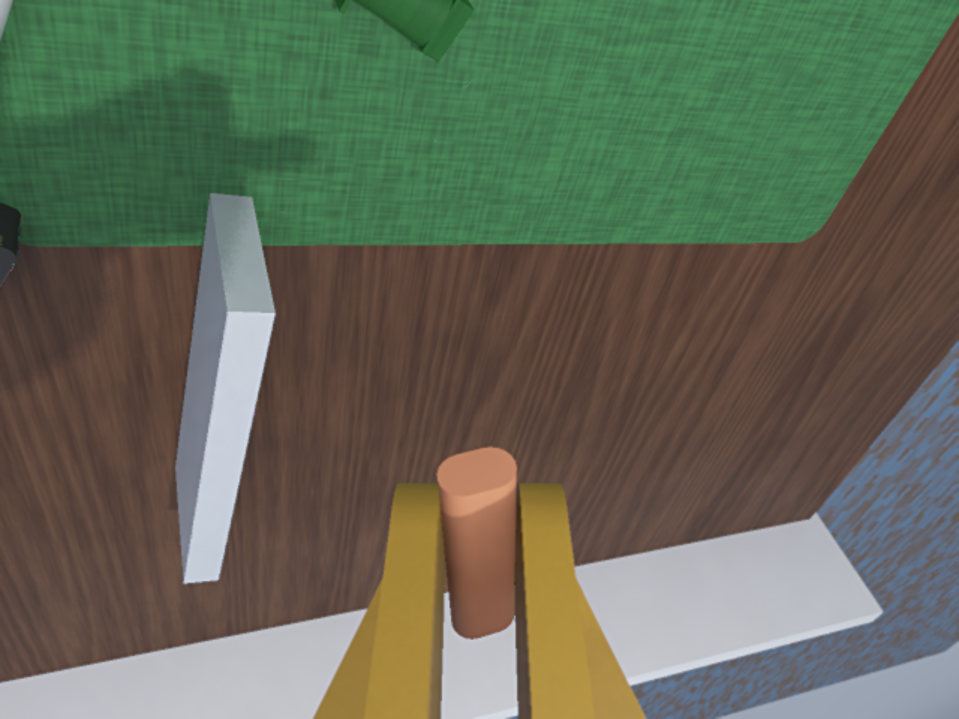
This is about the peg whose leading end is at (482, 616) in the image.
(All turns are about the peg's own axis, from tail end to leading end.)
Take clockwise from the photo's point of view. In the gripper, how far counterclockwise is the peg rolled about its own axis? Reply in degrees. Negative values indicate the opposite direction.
+17

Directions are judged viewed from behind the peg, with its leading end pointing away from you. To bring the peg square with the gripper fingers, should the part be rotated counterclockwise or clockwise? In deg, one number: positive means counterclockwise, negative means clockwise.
-17
